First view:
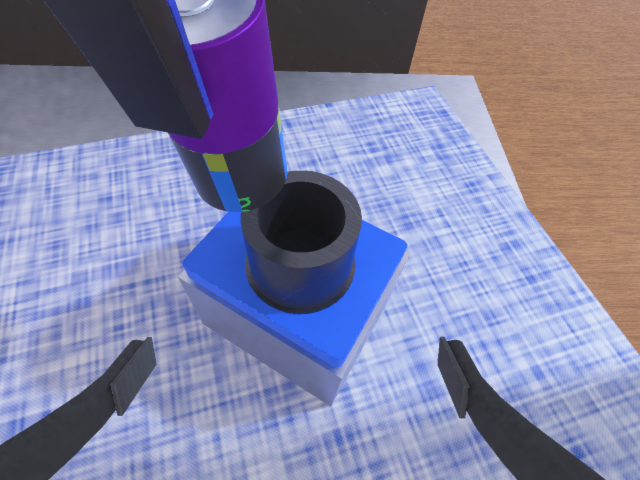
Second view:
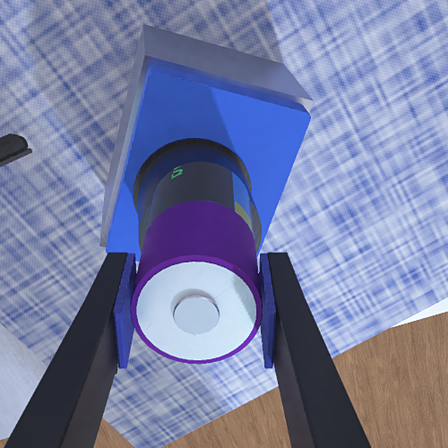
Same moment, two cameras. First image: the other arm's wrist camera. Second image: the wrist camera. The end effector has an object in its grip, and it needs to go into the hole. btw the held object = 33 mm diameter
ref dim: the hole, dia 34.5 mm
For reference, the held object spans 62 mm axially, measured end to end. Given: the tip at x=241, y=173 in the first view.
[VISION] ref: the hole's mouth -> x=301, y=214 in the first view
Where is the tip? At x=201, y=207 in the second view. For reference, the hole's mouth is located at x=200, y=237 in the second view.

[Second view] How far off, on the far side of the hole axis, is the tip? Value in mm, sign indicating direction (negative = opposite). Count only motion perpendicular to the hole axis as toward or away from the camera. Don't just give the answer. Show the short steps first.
The second view: tip at x=201, y=207, hole at x=200, y=237
The first view: tip at x=241, y=173, hole at x=301, y=214
Let g be the gap along the axis, d the offset away from the second view's camera, and s the offset to the right in the second view
s ≈ 2.2 mm
In the second view it looks -9.9 mm out along the axis: 0.51 g + 0.86 d - 0.01 s = -9.9
In the first view it looks 14.3 mm out along the axis: 0.6 g - 0.08 d + 0.79 s = 14.3
Solving: g = 18.0 mm, d = -22.2 mm
Final answer: -22.2

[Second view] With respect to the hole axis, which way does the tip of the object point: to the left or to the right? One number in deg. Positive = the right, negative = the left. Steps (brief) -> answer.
Tip at x=201, y=207
50 mm back along its center line: x=197, y=288
If it were straight, that would be at x=218, y=293
The difference has a component of 19.9 px to the left
At about 3.78 px/mm, that's 19.9 / 3.78 = 5.3 mm
Its tail end leans asin(5.3 / 50) = 6° that way, so its tip points to the right
Final answer: 6

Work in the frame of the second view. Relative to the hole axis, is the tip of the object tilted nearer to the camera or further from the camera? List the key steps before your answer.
Tip at x=201, y=207
50 mm back along its center line: x=197, y=288
If it were straight, that would be at x=218, y=293
The difference has a component of 8.1 px nearer to the camera
At about 3.07 px/mm, that's 8.1 / 3.07 = 2.6 mm
Its tail end leans asin(2.6 / 50) = 3° that way, so its tip points further from the camera
Final answer: further
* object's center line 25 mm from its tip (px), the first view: x=225, y=121
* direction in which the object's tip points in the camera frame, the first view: [0.02, 0.47, 0.88]
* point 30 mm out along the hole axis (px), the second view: x=209, y=281
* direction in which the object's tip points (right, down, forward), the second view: [0.00, -0.48, 0.88]
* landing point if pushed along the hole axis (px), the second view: x=196, y=184
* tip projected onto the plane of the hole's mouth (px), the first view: x=246, y=204

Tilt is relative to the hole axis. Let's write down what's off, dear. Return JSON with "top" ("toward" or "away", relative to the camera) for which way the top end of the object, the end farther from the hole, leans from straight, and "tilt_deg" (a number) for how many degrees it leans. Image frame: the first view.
{"top": "toward", "tilt_deg": 5}
